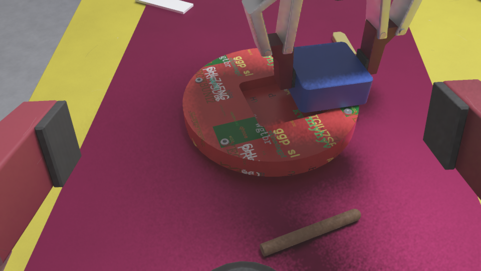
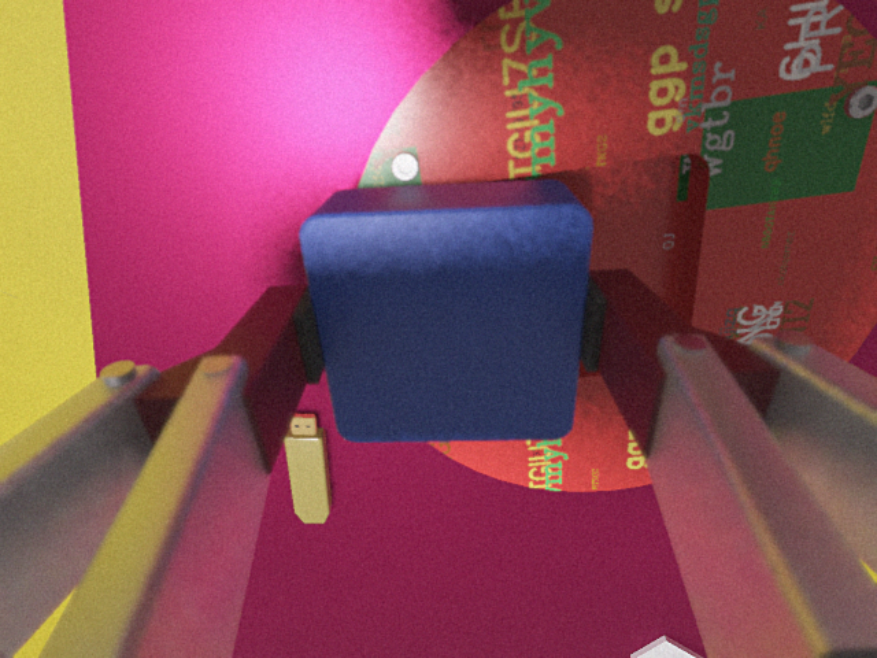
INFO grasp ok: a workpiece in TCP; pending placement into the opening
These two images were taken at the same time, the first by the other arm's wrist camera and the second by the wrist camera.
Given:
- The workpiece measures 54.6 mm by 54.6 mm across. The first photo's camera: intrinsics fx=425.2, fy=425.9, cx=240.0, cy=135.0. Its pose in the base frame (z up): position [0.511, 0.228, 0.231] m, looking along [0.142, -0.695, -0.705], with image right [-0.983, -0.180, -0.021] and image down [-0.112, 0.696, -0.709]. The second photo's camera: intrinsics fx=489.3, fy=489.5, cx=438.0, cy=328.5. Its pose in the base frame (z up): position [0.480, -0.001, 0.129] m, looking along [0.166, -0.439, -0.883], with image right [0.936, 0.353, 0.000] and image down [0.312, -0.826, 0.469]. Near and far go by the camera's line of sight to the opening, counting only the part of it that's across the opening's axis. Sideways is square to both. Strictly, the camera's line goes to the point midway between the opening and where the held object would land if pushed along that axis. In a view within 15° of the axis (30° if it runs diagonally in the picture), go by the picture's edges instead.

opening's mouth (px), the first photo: [282, 96]
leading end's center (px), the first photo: [321, 87]
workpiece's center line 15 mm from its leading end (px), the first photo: [324, 71]
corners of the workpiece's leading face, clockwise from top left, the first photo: [279, 71], [339, 64], [367, 103], [301, 113]
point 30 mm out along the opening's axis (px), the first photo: [284, 65]
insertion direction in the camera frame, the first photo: [0.02, 0.71, 0.70]
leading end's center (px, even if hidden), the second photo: [450, 296]
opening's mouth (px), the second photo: [583, 283]
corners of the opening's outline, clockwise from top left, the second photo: [458, 185], [713, 150], [686, 365], [481, 388]
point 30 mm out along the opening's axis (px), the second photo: [623, 343]
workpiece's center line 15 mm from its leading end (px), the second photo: [449, 324]
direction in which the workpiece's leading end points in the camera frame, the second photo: [0.04, -0.47, 0.88]
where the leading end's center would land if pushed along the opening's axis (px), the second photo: [450, 292]
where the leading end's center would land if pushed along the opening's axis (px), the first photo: [321, 89]
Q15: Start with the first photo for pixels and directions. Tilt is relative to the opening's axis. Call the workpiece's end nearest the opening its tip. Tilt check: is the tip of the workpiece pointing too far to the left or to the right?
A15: left
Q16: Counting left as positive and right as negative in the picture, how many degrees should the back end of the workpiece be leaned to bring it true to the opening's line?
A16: 2°
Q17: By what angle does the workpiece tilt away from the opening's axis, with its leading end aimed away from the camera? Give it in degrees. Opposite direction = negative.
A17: -1
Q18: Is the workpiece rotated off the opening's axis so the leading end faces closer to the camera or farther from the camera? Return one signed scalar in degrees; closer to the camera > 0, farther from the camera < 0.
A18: 1
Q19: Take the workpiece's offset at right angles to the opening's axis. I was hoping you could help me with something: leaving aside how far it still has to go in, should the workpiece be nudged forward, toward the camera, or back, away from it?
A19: forward
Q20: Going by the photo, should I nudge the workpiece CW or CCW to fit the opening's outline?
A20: Nudge it 5° CCW.
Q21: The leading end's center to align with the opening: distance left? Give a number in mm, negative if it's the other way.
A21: 30.2
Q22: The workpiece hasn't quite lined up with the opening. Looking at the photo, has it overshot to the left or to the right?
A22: It has overshot to the right.
